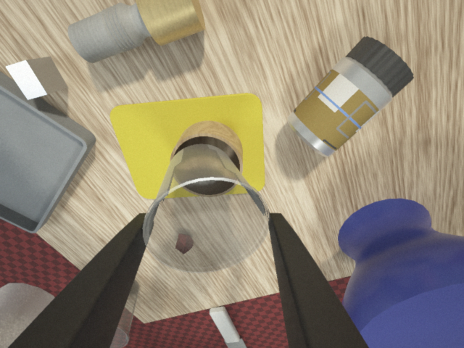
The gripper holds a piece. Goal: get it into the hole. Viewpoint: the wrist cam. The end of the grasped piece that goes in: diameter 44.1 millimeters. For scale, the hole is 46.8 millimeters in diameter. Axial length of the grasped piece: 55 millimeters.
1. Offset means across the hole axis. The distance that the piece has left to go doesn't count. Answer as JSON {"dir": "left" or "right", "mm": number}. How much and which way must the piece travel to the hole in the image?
{"dir": "right", "mm": 2}
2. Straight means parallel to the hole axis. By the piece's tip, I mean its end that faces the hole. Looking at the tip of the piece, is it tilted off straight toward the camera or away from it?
Away
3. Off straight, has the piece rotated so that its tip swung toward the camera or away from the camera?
Away from the camera
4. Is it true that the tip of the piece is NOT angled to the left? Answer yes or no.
no
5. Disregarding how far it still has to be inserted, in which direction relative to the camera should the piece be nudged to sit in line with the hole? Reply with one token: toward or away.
toward
